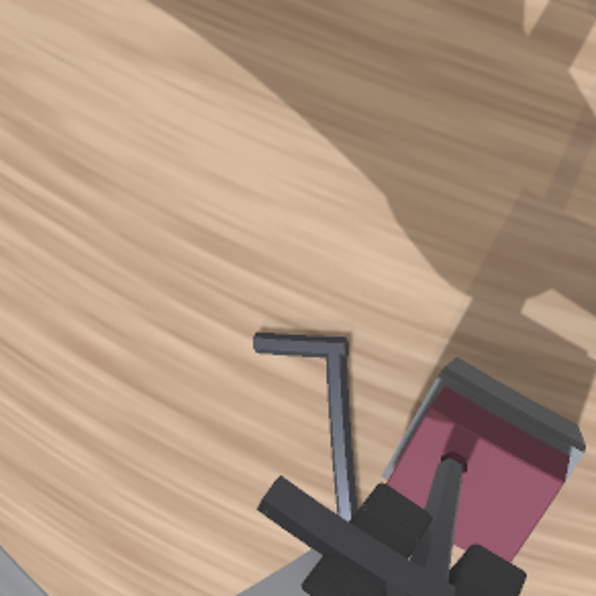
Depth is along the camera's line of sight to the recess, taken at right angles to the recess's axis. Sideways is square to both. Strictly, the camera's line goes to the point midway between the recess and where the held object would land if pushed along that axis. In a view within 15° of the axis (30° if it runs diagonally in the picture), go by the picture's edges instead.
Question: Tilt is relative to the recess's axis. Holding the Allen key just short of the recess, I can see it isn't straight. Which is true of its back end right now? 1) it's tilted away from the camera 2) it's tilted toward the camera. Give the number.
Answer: 2
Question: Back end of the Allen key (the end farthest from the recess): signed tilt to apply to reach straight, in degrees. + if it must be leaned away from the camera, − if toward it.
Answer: 16°
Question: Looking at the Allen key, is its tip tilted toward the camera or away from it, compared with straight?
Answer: away
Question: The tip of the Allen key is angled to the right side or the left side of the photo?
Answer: It is angled to the left side.
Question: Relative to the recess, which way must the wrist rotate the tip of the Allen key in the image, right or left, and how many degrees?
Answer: Right, 4 degrees
